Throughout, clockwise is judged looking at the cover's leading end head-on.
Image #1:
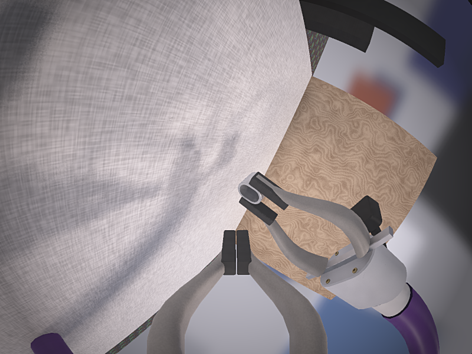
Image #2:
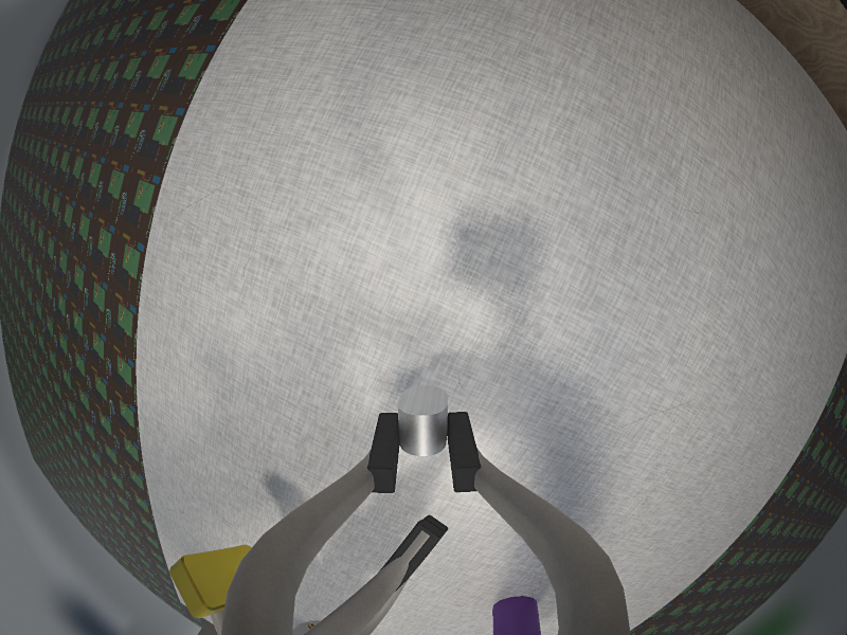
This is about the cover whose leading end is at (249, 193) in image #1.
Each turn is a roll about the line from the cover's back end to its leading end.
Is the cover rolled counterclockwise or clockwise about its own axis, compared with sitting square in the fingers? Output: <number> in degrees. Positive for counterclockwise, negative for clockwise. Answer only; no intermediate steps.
7.0
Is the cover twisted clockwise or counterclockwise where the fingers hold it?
Counterclockwise
